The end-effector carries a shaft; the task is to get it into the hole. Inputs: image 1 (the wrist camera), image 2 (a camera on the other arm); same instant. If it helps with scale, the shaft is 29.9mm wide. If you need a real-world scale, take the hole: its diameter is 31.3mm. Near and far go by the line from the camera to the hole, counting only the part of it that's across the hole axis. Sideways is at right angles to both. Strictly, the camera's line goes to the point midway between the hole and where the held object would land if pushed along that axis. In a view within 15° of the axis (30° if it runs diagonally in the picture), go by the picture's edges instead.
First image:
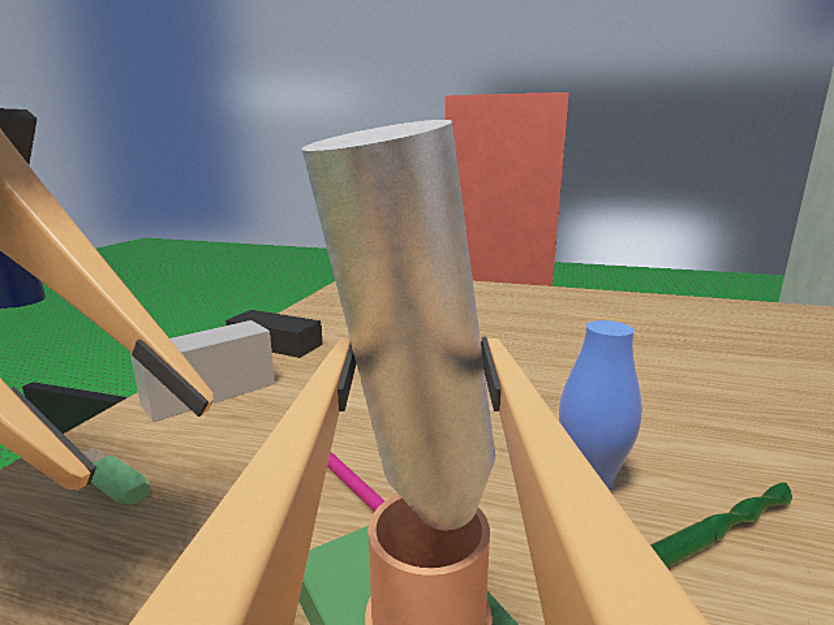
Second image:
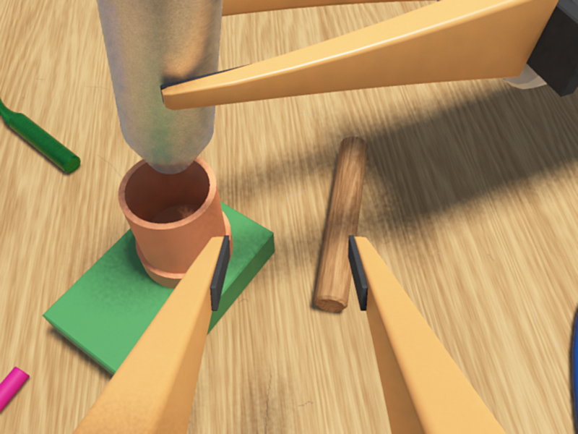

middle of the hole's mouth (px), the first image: (429, 526)
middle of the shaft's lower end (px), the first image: (448, 507)
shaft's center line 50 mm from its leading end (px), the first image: (418, 353)
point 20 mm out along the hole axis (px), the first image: (429, 469)
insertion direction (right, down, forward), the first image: [0.00, 0.95, 0.32]
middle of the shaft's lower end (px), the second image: (169, 154)
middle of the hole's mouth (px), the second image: (167, 188)
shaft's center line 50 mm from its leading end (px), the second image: (164, 52)
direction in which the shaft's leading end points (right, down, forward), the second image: [-0.17, 0.46, 0.87]
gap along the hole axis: 10.9 mm
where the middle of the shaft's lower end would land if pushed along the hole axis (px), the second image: (175, 173)
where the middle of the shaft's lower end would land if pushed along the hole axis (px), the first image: (447, 538)
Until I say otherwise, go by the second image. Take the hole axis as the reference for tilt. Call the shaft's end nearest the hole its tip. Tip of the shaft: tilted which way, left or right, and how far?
7° to the left
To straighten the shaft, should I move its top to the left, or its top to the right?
Top to the left
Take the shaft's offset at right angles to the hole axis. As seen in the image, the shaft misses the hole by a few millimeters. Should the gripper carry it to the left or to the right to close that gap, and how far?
To the left, 4.4 mm
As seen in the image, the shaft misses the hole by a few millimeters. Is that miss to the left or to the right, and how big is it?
To the right, 4.4 mm
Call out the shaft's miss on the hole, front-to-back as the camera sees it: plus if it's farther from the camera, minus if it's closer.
+5.5 mm
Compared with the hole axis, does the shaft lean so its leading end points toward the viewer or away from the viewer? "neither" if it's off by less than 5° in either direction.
away
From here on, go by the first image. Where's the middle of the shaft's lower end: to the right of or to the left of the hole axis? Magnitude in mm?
right, 5.5 mm
